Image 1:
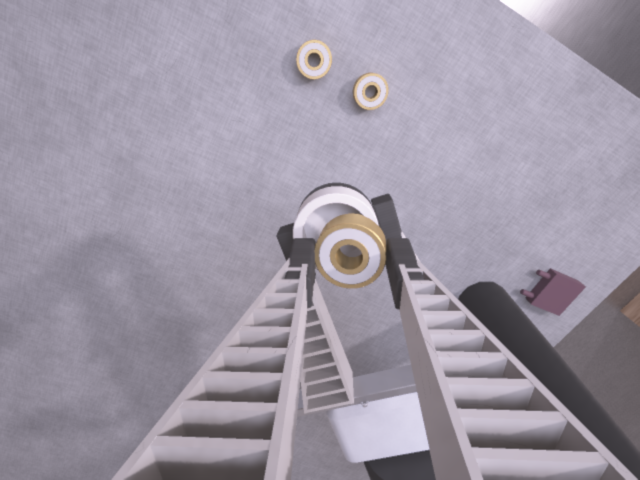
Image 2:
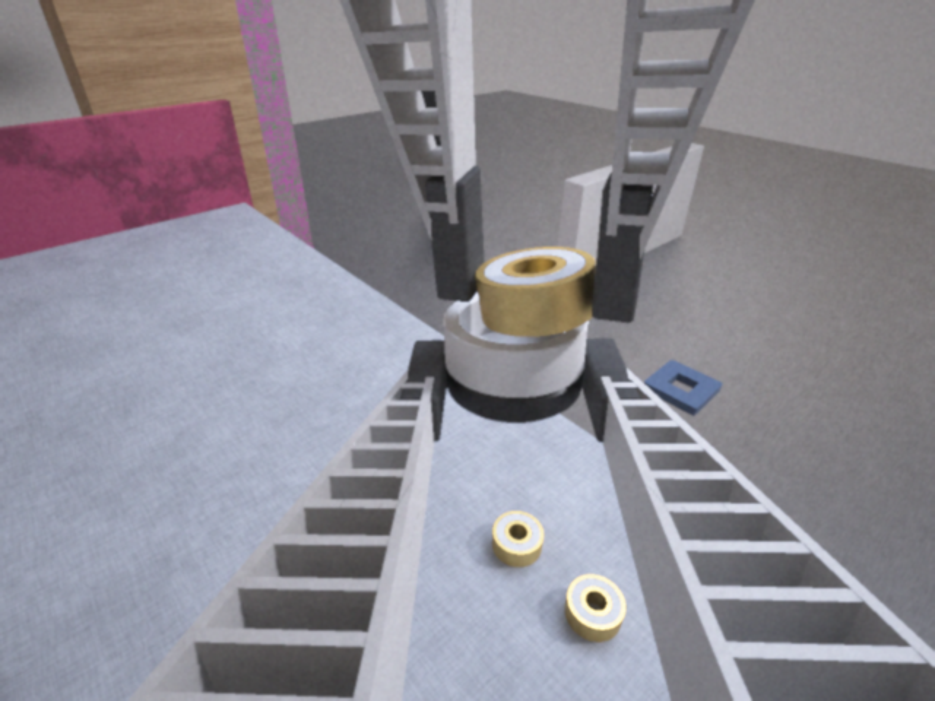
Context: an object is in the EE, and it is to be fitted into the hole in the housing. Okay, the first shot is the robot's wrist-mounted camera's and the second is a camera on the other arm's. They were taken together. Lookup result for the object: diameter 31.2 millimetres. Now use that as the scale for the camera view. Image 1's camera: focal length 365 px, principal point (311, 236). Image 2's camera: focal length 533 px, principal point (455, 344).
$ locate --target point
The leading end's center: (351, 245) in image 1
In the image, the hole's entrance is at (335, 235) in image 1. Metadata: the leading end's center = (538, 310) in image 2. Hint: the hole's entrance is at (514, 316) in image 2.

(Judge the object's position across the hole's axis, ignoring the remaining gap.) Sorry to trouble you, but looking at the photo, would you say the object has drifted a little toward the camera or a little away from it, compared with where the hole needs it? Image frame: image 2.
toward
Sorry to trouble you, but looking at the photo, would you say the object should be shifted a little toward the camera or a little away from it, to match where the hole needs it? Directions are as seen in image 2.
away
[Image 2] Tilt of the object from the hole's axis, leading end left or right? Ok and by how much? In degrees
right, 7.3°
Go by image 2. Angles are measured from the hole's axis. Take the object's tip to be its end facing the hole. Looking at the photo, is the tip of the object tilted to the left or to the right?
To the right.
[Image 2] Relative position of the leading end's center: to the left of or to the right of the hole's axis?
right
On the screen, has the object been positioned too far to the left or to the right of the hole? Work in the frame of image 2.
It has been positioned too far to the right.
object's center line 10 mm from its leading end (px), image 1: (349, 254)
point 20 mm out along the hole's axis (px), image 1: (336, 253)
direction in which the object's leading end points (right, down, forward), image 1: [0.19, -0.37, 0.91]
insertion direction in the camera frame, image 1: [0.06, -0.37, 0.93]
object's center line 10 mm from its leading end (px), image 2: (534, 276)
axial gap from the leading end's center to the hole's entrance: 4.2 mm
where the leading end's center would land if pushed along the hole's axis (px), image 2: (537, 324)
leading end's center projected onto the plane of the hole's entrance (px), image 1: (351, 242)
